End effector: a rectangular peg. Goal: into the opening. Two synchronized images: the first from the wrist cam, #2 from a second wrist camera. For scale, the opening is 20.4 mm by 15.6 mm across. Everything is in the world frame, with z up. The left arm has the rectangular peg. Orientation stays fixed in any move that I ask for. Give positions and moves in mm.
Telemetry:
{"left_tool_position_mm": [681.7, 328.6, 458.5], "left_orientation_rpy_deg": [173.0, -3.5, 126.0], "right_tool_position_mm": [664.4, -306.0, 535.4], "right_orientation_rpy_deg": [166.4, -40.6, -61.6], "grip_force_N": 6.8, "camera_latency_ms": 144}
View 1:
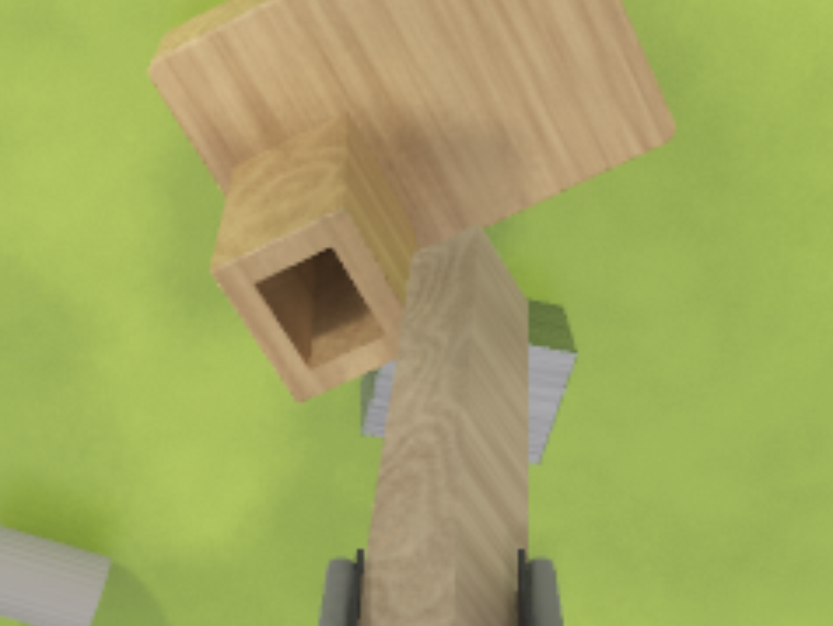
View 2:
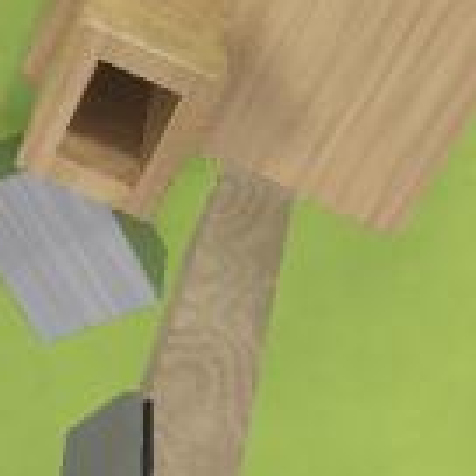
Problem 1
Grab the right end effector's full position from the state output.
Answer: [664.4, -306.0, 535.4]
